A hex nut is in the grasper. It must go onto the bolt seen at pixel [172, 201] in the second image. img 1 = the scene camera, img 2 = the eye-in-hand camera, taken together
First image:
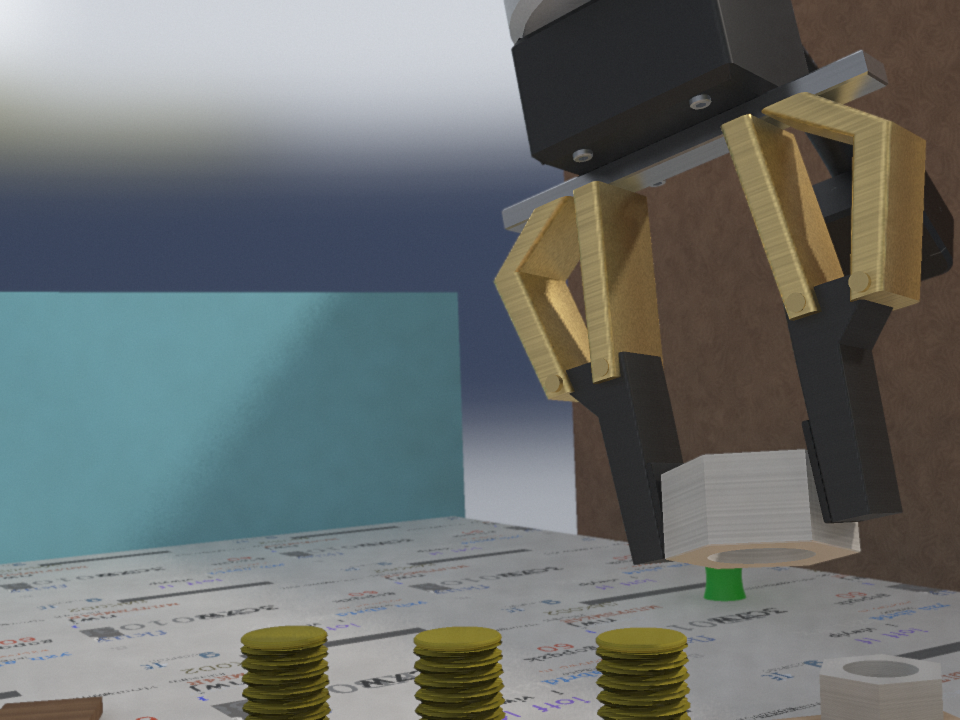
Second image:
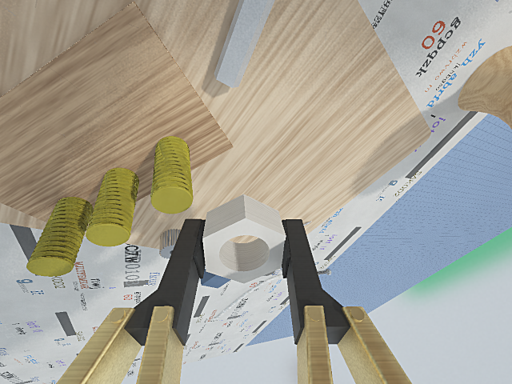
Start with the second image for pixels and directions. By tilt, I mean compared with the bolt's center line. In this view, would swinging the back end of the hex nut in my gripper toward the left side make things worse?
Yes
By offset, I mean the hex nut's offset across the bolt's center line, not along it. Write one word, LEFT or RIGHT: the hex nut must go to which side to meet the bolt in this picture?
LEFT
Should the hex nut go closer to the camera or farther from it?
Closer
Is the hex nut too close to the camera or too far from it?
Too far
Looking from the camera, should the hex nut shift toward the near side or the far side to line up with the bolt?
Near side
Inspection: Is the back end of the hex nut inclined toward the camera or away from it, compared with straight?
The back end is inclined 14° toward the camera.
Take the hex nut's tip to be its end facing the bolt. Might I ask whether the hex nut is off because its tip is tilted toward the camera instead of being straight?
No
